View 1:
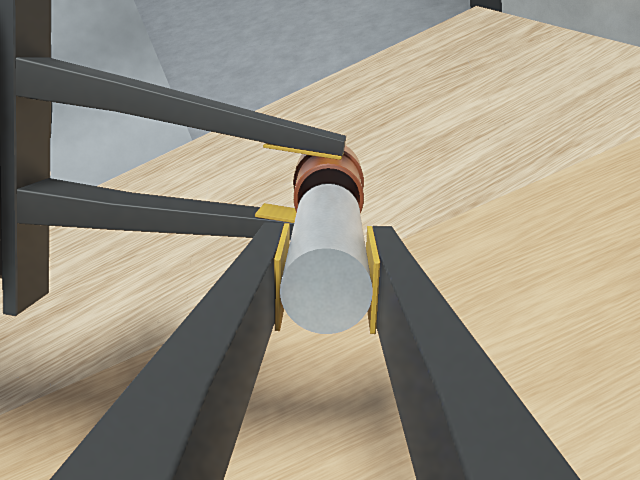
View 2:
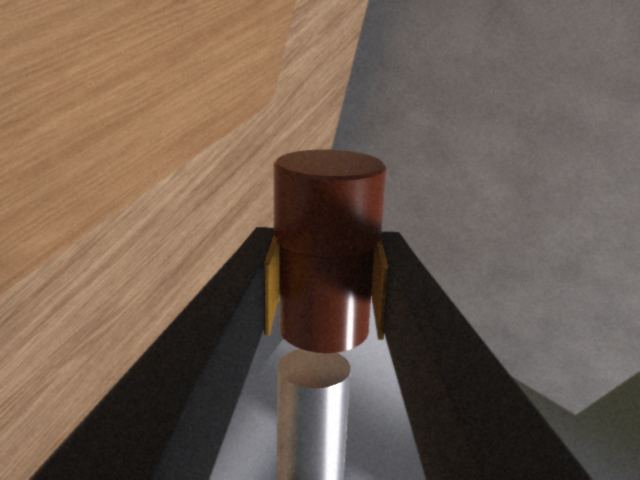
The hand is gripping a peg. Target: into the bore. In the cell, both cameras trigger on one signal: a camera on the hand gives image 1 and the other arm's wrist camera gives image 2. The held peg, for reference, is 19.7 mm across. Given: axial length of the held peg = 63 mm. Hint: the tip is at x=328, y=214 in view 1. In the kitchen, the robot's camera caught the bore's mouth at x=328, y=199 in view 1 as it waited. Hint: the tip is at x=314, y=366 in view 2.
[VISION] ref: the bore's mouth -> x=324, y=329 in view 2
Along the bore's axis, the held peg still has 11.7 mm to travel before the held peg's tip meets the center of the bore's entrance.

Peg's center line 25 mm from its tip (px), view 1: x=327, y=238
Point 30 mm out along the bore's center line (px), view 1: x=328, y=223
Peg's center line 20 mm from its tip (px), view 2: x=312, y=427
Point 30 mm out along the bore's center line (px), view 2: x=320, y=423
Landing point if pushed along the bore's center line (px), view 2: x=315, y=328
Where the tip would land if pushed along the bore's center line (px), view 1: x=328, y=205

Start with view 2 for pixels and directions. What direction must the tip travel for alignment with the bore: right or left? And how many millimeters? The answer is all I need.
2 mm right

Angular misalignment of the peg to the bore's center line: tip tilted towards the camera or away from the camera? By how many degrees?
0.4° away

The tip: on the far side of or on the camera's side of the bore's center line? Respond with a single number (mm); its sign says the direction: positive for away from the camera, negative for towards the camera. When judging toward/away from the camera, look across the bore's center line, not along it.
0

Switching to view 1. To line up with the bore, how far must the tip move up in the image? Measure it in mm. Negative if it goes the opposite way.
2
